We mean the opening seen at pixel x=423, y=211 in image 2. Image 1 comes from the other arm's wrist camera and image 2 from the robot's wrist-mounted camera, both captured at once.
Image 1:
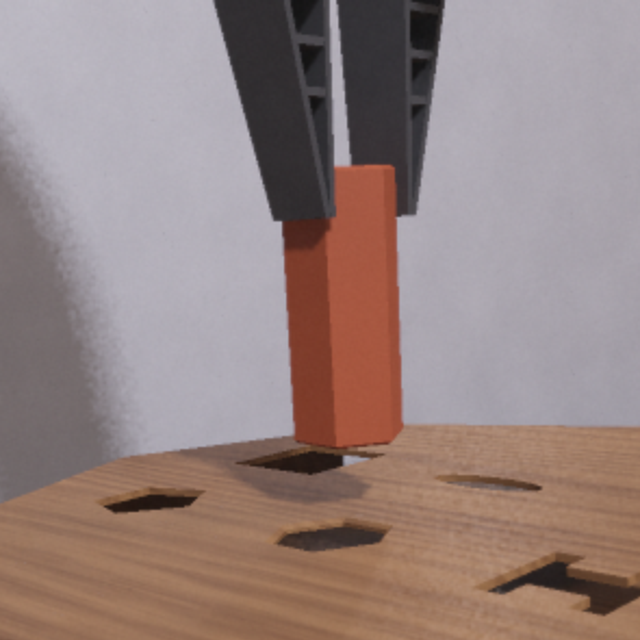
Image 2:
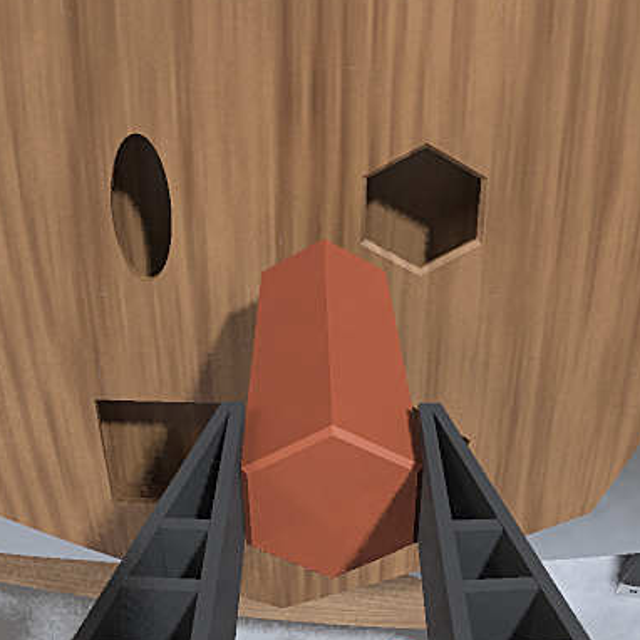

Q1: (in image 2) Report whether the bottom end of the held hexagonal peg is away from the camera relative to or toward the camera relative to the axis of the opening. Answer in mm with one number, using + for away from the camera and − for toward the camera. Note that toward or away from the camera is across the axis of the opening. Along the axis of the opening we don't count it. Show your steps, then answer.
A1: Image 2: leading end at (323, 301), opening at (423, 211)
Image 1: leading end at (349, 437), opening at (329, 533)
Let g be the gap along the axis, d the offset away from image 2's camera, and s the offset to the right in image 2
s ≈ -20.6 mm
In image 2 it looks 11.1 mm out along the axis: 0.4 g + 0.91 d + 0.14 s = 11.1
In image 1 it looks 21.1 mm out along the axis: 0.97 g + 0.15 d - 0.2 s = 21.1
Solving: g = 16.2 mm, d = 8.2 mm
Answer: +8.2
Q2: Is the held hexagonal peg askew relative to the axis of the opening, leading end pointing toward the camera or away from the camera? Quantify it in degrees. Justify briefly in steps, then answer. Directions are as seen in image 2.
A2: Leading end at (323, 301)
50 mm back along its center line: (330, 472)
If it were straight, that would be at (323, 481)
The difference has a component of 8.2 px toward the camera
At about 5.77 px/mm, that's 8.2 / 5.77 = 1.4 mm
Its tail end leans asin(1.4 / 50) = 2° that way, so its leading end points away from the camera
Answer: Away, 2°
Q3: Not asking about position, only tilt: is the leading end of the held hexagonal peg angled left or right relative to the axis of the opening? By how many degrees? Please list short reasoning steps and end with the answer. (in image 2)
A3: Leading end at (323, 301)
50 mm back along its center line: (330, 472)
If it were straight, that would be at (323, 481)
The difference has a component of 8.7 px right
At about 7.57 px/mm, that's 8.7 / 7.57 = 1.1 mm
Its tail end leans asin(1.1 / 50) = 1° that way, so its leading end points left
Answer: Left, 1°
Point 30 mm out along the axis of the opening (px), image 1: (321, 390)
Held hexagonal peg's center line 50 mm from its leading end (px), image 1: (339, 206)
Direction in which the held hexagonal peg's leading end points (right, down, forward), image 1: [0.04, 0.96, 0.28]
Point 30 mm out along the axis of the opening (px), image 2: (442, 282)
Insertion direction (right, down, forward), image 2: [-0.04, -0.39, 0.92]
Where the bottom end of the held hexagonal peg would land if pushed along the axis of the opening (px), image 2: (323, 262)
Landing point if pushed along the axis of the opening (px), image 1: (353, 507)
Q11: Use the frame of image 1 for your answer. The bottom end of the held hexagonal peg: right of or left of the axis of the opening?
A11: Right
